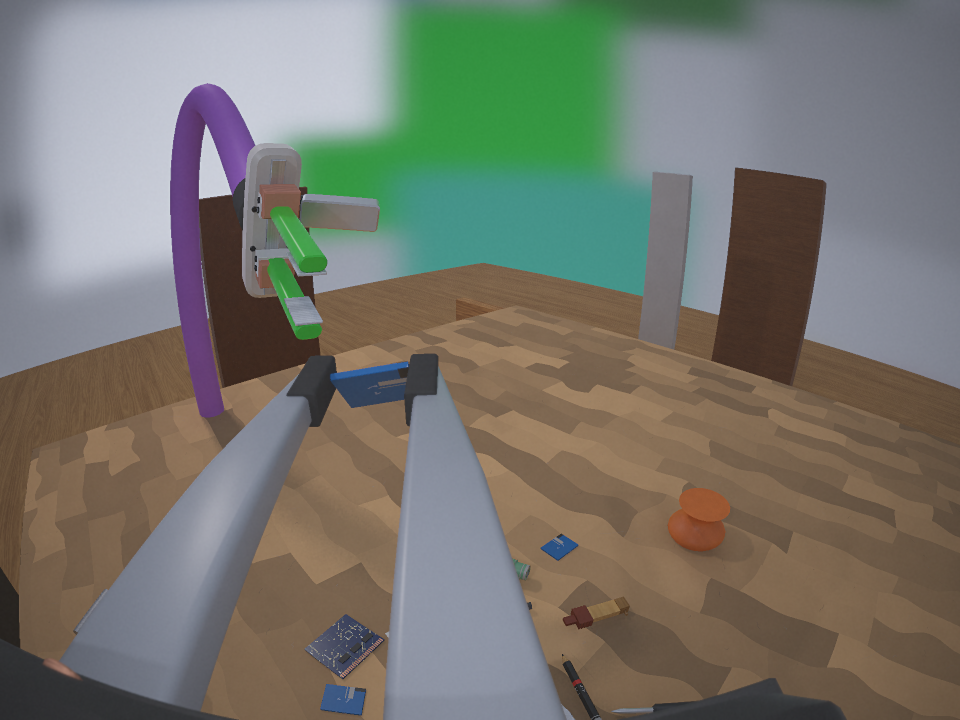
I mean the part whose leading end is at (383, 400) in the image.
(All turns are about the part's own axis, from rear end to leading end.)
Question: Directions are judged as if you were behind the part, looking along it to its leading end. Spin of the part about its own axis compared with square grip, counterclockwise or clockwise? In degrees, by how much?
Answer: 9 deg counterclockwise
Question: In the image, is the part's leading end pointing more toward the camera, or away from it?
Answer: away
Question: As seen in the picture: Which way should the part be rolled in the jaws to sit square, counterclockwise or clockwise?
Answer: clockwise
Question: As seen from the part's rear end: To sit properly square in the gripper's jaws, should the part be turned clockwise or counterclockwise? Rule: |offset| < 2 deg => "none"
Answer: clockwise
